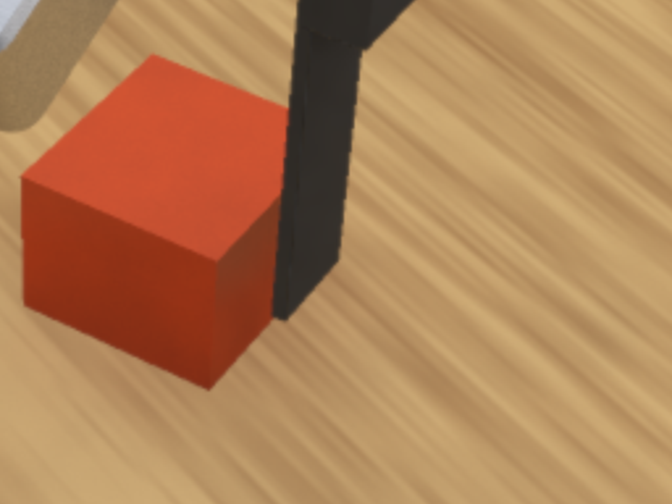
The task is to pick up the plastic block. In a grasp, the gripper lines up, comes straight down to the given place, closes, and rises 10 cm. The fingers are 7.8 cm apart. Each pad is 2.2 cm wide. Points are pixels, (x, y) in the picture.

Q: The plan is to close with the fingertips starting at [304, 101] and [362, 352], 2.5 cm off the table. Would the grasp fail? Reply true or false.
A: true
